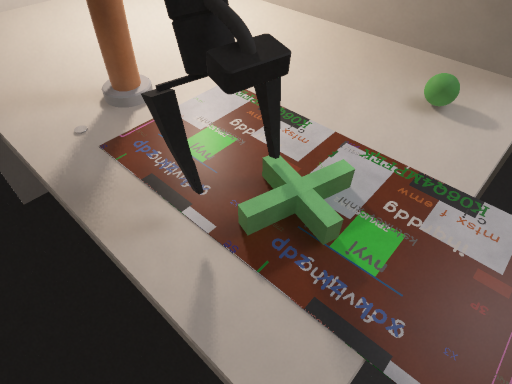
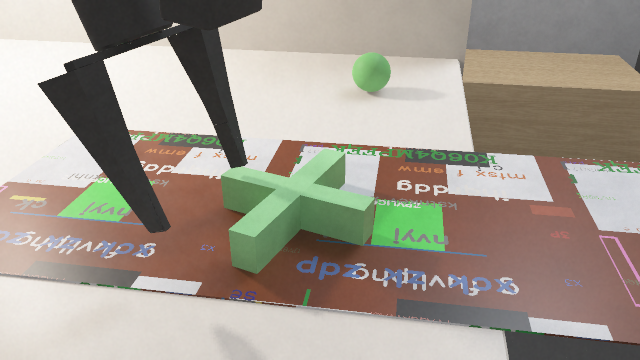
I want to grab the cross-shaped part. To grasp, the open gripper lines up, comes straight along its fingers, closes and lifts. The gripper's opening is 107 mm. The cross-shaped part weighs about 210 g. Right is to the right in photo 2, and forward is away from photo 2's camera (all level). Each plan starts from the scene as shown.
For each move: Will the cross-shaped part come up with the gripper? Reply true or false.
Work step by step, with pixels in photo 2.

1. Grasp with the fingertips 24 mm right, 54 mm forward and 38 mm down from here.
Open fingertips: (213, 230) and (270, 177)
Their height above the table: 5 mm
Way in: clear.
The fingers overlap it by 33 mm from their tips.
Width at the pads: 24 mm
Once gripped, the pads press on it head-on.
Weight: about 210 g
Center of mass: (295, 203)
The pads can hold that.
Answer: true

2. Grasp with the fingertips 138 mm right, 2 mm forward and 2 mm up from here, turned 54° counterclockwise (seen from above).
Open fingertips: (336, 165) and (415, 220)
Their height above the table: 46 mm
Way in: clear.
Between the pads: nothing. They close 10 mm short of it.
Answer: false

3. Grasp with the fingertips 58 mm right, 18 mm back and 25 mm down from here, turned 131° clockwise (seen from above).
Open fingertips: (251, 203) and (302, 269)
Their height above the table: 18 mm
Way in: a finger hits the cross-shaped part at (262, 181).
Answer: false

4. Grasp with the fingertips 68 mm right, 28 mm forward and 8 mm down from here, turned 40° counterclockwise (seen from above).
Open fingertips: (274, 161) and (306, 217)
Their height above the table: 35 mm
Way in: clear.
The fingers overlap it by 1 mm from their tips.
They meet a corner or a slope.
That's too steep for friction to hold.
Answer: false

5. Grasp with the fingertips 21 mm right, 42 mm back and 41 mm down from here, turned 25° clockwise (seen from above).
Open fingertips: (163, 297) and (279, 240)
Their height above the table: 3 mm
Way in: a finger hits the cross-shaped part at (264, 199).
Answer: false
